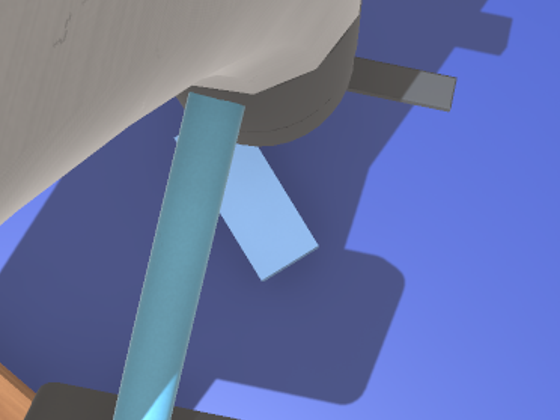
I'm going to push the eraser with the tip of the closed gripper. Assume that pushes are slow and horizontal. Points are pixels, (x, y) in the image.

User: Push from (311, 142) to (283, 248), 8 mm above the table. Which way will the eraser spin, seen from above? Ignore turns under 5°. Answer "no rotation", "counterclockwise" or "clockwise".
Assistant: clockwise
